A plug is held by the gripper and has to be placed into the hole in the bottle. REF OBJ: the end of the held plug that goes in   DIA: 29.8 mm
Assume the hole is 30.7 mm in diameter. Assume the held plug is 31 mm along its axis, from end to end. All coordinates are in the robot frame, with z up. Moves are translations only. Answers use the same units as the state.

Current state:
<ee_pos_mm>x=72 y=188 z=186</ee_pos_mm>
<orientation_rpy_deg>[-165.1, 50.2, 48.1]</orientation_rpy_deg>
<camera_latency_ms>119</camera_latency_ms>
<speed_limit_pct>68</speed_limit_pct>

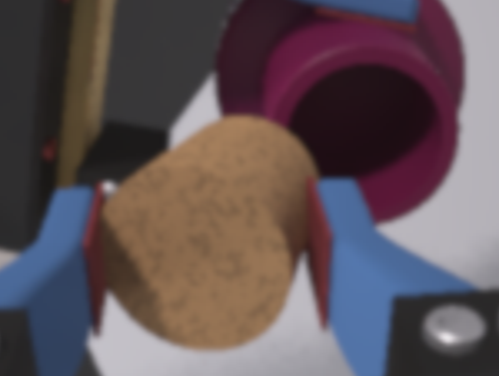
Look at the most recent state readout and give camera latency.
119 ms

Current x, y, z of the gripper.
x=72 y=188 z=186
